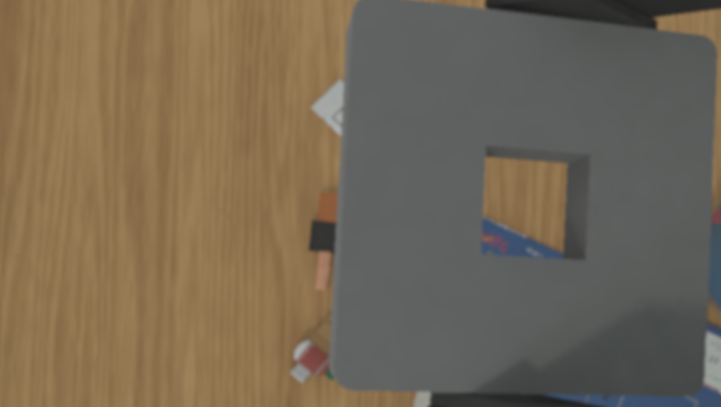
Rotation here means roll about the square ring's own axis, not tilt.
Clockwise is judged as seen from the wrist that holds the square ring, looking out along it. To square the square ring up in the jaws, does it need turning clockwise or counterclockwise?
Clockwise
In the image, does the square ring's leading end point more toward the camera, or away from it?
Away
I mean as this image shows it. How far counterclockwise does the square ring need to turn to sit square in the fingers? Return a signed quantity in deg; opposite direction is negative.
-5
